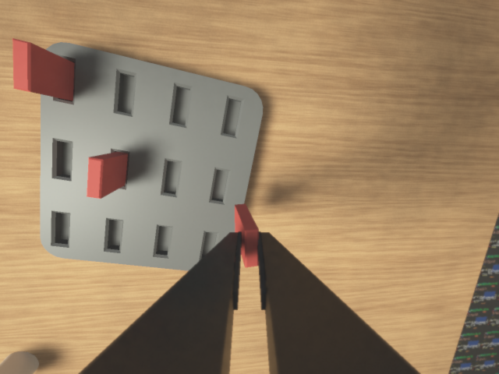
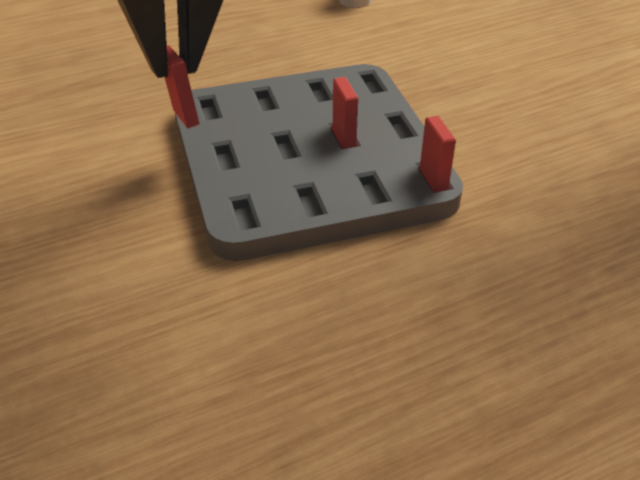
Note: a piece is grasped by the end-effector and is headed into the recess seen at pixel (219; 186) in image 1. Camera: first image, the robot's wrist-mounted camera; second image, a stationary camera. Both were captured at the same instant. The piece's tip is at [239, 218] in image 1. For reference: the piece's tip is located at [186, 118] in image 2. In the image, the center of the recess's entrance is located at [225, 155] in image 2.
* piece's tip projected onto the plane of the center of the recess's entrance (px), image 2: [190, 143]
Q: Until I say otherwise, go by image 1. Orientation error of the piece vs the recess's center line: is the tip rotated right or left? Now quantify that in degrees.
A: left, 4°
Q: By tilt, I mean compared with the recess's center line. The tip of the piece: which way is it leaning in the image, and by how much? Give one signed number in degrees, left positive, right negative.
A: 4°
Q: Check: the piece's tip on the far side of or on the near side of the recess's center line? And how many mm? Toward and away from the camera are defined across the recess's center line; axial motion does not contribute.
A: far side, 16.2 mm
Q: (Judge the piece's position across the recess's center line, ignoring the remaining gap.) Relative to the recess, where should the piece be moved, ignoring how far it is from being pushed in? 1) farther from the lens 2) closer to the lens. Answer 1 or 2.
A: 2
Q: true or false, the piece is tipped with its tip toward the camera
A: true
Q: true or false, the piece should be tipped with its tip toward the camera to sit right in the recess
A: false
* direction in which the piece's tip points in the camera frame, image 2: [0.09, 0.73, 0.68]
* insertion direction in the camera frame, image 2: [0.00, 0.73, 0.69]
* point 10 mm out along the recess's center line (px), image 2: [223, 136]
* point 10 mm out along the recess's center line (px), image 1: [219, 190]
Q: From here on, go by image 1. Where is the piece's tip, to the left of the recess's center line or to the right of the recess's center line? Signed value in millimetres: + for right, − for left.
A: 8.6
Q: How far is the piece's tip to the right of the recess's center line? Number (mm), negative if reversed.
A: 8.6
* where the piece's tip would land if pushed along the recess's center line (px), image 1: [238, 210]
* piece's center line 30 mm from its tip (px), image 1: [251, 249]
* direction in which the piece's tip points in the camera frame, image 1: [-0.20, -0.29, 0.94]
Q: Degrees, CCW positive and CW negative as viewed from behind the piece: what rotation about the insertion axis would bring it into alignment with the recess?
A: -12°
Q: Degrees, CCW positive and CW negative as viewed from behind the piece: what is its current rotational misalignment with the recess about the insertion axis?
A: 12°
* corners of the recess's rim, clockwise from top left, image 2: [213, 144], [228, 141], [237, 166], [221, 169]
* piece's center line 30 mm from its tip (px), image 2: [170, 55]
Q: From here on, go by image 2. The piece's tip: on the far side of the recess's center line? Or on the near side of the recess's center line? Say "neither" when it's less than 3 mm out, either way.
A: far side
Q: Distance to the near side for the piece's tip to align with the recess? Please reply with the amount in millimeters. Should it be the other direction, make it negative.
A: 11.4
